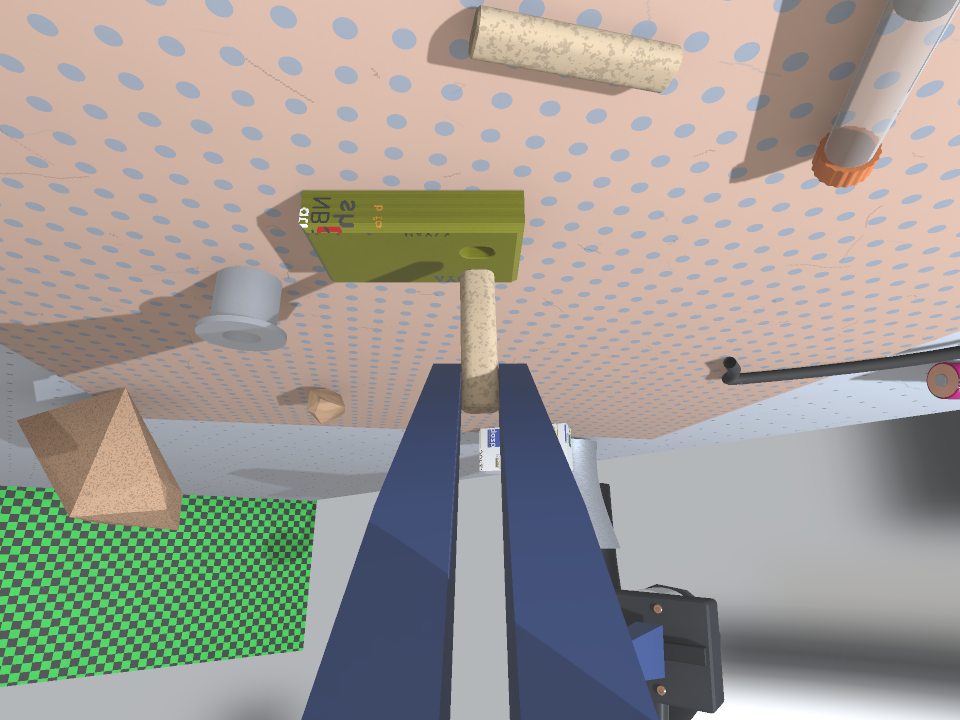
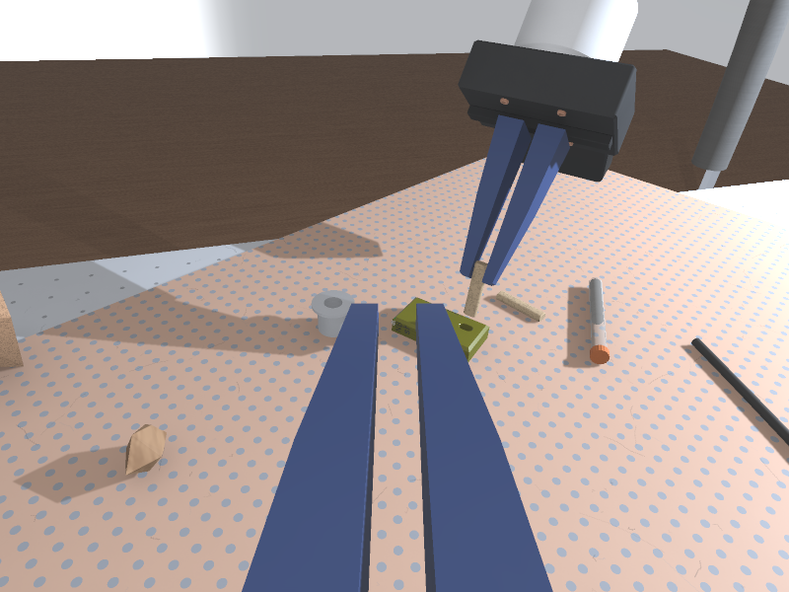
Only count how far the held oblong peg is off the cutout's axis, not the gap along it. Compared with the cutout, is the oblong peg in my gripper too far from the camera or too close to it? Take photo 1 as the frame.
It's too close to the camera.
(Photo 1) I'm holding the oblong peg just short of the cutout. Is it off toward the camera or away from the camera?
It's off toward the camera.
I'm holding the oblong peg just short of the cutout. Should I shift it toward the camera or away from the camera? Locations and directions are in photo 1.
I should shift it away from the camera.
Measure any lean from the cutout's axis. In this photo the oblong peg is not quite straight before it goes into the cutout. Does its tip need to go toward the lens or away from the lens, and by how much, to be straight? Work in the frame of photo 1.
Toward the lens, 7°
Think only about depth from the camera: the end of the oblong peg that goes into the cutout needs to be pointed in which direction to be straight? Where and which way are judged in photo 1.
Toward the camera
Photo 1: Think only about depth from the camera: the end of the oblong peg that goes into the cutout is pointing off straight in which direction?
Away from the camera
